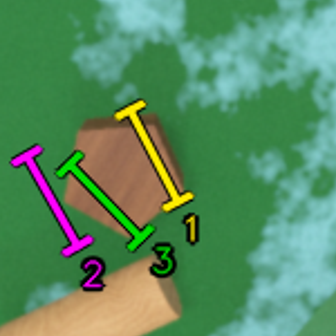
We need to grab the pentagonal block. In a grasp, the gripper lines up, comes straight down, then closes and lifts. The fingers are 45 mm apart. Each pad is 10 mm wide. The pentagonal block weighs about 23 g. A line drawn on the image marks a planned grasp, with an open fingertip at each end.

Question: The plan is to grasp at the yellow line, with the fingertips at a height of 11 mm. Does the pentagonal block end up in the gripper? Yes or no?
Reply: Yes
